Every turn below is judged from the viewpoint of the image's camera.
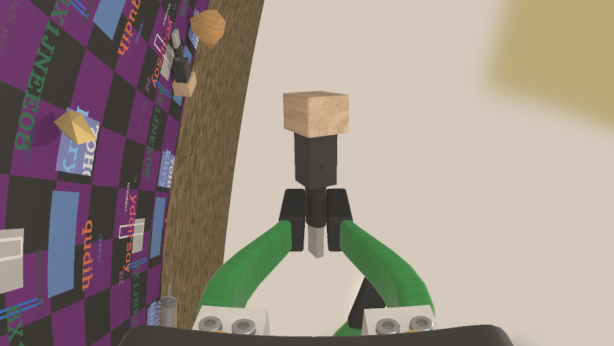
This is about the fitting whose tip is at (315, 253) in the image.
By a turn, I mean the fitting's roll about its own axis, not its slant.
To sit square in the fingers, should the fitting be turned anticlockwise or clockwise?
clockwise
